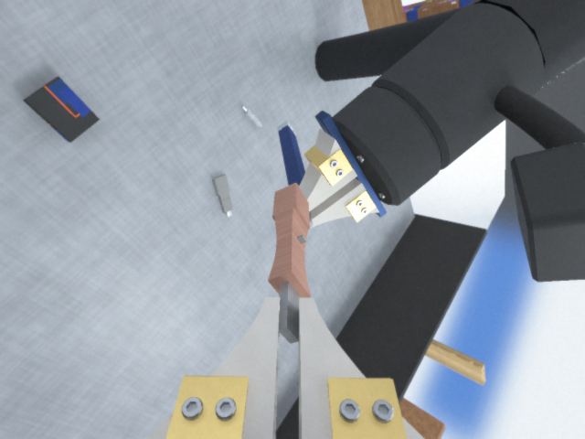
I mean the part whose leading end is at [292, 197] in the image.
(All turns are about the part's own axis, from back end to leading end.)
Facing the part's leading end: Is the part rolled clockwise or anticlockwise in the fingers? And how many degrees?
clockwise, 29°

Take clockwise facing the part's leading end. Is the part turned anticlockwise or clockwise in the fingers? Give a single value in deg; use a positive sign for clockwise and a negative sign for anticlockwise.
29
